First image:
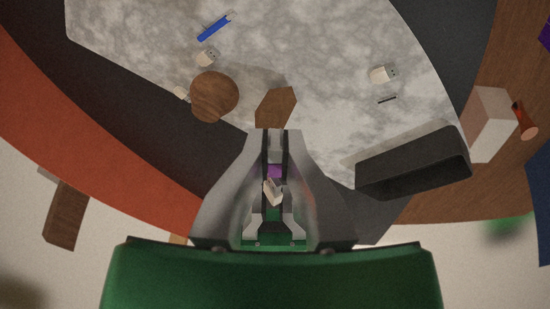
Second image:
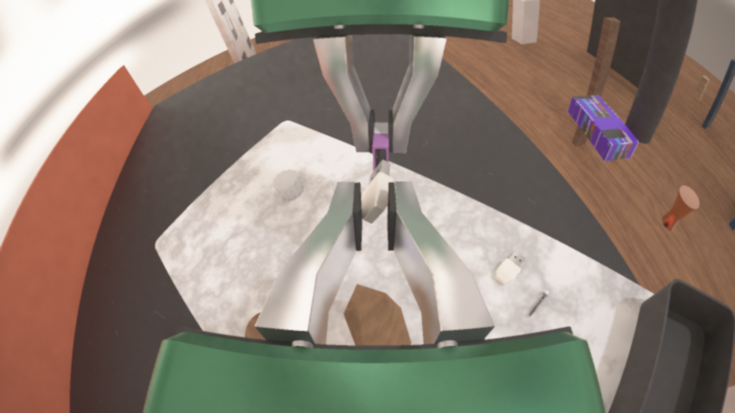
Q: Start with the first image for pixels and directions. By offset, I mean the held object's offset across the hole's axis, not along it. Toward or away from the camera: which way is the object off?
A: Toward the camera
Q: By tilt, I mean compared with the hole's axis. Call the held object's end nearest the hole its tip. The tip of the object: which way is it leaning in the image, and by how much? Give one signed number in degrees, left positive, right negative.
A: -4°
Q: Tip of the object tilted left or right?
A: Right
